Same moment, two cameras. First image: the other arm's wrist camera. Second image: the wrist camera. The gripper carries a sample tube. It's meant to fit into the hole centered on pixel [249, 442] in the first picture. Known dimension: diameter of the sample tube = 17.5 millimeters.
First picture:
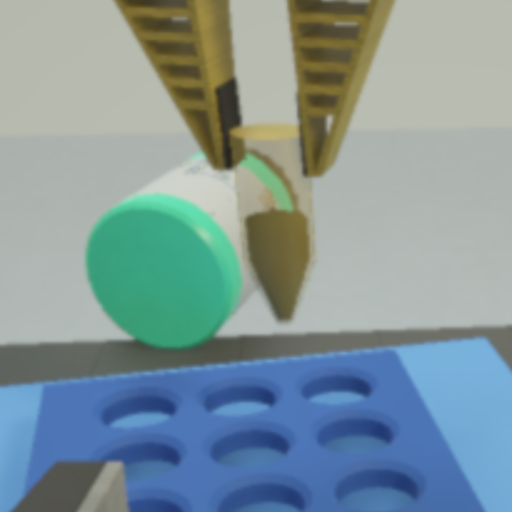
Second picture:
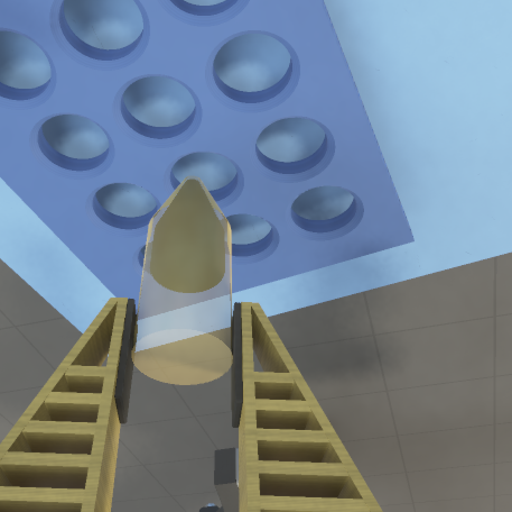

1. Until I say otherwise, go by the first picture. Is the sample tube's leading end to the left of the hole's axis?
no
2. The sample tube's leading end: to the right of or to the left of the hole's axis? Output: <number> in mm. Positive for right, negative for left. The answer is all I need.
+12.2
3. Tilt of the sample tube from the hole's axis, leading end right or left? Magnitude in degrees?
0°
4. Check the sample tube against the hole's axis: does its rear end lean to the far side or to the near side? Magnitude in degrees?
0°
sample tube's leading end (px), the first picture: [284, 321]
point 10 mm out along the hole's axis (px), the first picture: [245, 410]
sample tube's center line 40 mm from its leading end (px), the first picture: [271, 157]
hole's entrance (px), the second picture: [157, 112]
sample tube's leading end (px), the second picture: [192, 182]
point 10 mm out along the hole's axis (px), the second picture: [154, 134]
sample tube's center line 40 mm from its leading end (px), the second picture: [183, 330]
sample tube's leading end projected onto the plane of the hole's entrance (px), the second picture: [197, 99]
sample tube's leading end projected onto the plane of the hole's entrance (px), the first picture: [294, 439]
